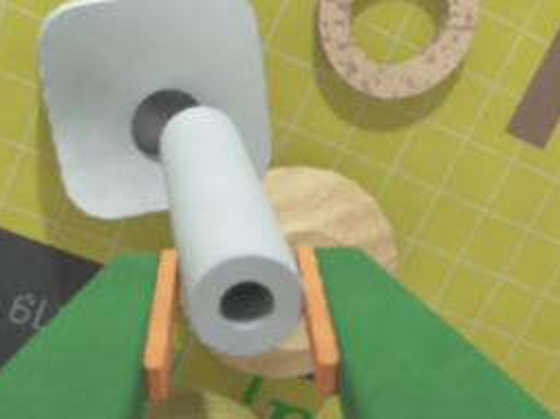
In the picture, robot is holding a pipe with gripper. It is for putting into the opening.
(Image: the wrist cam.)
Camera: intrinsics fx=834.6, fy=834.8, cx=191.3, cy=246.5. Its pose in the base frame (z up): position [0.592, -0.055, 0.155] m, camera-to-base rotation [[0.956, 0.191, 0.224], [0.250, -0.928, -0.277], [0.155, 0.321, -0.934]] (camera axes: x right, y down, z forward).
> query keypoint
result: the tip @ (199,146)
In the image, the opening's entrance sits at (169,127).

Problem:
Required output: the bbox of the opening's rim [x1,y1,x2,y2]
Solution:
[131, 89, 207, 165]

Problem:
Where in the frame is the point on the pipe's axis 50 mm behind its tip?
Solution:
(232,256)

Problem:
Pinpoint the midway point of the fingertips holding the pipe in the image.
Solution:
(237,262)

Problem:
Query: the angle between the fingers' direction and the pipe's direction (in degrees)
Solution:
8°

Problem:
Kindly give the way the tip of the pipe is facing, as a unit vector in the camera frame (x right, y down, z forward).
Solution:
[-0.09, -0.44, 0.89]

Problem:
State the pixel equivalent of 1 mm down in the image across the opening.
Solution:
4.5

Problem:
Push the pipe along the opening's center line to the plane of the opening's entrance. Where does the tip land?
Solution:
(189,132)

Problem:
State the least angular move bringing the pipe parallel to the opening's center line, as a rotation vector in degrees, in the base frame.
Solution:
[-8, 2, 0]

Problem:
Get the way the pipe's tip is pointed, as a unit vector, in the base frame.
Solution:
[0.03, 0.14, -0.99]

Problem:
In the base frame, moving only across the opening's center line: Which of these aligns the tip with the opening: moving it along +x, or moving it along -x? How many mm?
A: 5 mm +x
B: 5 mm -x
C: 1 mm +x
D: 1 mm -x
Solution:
B

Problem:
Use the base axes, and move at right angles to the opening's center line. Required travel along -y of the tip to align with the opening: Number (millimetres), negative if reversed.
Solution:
0

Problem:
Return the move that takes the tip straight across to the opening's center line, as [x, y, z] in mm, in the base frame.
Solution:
[-4.6, 0.1, 0.0]

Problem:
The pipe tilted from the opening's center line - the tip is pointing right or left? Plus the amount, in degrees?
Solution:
right, 4°

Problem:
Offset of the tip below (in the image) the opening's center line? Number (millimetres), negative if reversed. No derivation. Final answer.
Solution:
1

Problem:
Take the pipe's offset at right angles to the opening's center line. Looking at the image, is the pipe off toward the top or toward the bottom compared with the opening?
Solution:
It's off toward the bottom of the image.

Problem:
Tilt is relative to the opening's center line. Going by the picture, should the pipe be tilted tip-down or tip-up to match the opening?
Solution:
tip-down

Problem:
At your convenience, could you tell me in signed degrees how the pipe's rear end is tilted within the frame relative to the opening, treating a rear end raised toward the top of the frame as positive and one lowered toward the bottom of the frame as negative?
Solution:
-7°

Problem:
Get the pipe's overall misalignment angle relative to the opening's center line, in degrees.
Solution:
8°
